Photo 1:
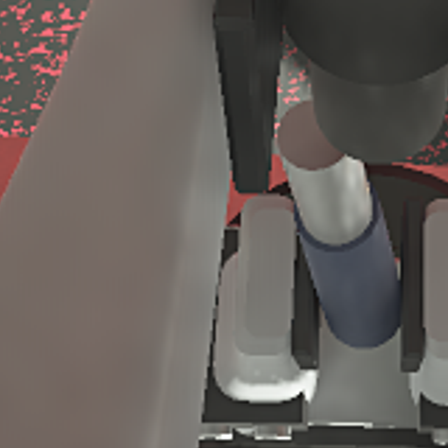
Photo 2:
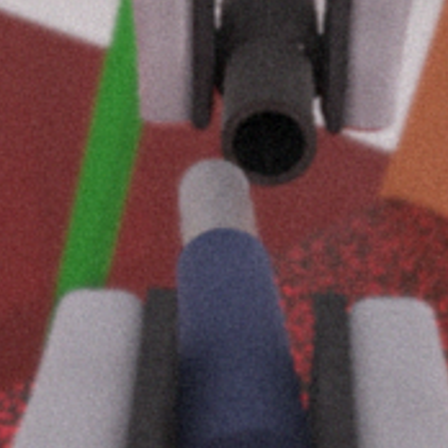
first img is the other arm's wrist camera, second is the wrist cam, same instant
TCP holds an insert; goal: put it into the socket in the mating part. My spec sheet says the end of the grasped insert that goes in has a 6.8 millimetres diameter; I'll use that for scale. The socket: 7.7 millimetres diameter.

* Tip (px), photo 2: (214, 189)
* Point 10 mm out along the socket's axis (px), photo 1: (379, 143)
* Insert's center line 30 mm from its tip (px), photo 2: (234, 356)
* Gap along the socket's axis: 9 mm
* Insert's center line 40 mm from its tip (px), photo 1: (360, 291)
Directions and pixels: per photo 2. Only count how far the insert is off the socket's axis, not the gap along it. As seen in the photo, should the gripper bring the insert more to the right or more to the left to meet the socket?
It should bring it more to the right.
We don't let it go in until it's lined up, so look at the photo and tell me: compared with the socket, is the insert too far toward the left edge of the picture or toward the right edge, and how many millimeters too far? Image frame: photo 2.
Toward the left edge, 5 mm
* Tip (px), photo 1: (315, 133)
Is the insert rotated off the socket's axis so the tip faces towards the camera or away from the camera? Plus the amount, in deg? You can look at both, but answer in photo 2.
Away, 5°
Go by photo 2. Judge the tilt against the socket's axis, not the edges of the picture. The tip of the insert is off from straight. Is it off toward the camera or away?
away
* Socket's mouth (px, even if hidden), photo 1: (379, 98)
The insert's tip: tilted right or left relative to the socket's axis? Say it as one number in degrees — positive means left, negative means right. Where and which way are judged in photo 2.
+5
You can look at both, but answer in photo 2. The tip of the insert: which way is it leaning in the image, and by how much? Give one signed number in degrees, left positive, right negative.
5°
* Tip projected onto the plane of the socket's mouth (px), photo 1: (310, 91)
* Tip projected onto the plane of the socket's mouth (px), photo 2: (217, 147)
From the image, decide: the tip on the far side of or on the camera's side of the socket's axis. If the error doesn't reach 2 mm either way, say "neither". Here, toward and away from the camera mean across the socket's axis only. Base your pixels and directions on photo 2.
neither
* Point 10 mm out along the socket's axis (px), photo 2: (269, 190)
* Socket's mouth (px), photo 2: (268, 144)
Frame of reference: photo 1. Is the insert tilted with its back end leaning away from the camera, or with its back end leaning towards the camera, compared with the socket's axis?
Towards
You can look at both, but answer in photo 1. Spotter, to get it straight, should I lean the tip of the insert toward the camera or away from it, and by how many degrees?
Toward the camera, 5°
